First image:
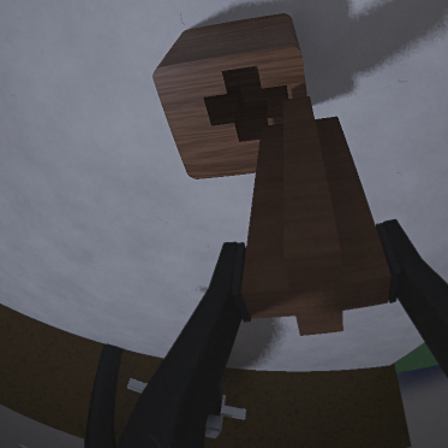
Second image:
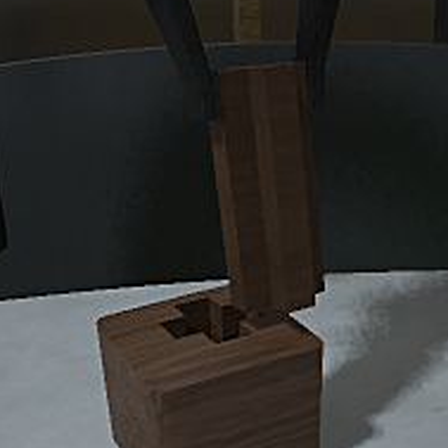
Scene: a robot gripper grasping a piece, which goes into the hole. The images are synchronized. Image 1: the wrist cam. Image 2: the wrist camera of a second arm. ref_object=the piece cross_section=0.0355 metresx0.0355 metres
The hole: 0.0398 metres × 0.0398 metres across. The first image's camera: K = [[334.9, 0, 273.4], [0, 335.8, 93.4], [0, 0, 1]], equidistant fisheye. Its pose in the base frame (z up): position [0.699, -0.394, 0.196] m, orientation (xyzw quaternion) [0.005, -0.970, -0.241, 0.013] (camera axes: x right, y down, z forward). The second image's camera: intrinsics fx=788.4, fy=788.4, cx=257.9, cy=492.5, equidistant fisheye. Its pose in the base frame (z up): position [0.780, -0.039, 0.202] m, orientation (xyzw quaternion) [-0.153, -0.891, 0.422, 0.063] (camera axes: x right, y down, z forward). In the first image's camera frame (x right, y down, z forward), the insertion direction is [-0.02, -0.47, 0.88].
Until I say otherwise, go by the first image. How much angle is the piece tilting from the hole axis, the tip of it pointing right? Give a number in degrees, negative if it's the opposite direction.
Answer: 2
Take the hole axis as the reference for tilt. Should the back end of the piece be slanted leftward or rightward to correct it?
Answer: It should be slanted rightward.
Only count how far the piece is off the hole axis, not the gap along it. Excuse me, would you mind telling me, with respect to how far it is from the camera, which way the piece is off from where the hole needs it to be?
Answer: Too far from the camera
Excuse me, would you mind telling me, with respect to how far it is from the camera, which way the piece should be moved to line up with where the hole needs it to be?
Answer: Nearer the camera
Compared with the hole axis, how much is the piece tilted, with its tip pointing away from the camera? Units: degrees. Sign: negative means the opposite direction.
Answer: 8
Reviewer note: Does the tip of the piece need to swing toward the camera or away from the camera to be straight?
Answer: The tip needs to swing 8° toward the camera.
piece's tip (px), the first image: [301, 132]
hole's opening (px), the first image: [247, 106]
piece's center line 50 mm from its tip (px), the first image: [308, 199]
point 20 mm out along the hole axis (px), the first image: [245, 130]
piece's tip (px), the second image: [278, 298]
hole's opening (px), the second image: [212, 319]
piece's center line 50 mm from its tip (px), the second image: [266, 175]
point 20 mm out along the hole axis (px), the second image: [209, 273]
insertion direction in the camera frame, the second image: [0.02, 0.77, 0.64]
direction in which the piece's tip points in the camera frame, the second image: [0.10, 0.83, 0.55]
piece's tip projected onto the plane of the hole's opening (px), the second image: [278, 318]
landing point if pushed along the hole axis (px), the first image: [299, 122]
